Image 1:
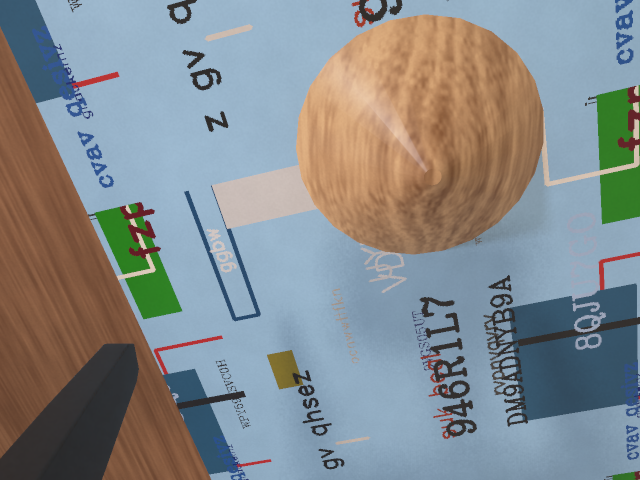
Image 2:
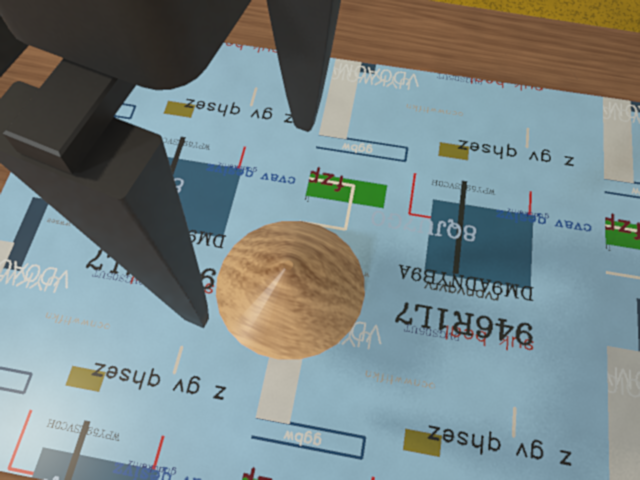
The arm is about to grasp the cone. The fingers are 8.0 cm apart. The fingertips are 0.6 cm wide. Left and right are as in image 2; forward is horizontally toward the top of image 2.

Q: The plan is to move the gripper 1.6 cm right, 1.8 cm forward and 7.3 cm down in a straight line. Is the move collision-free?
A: Yes.
